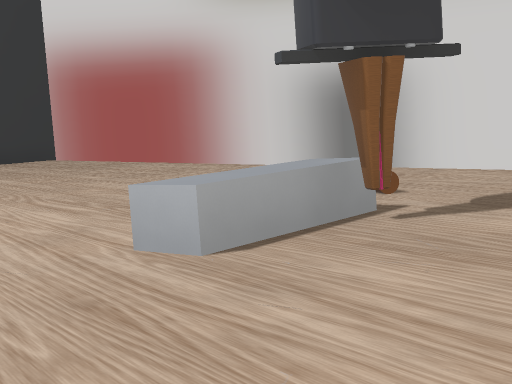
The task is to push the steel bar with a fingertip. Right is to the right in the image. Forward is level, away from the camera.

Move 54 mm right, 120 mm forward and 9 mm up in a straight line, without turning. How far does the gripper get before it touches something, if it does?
All the way
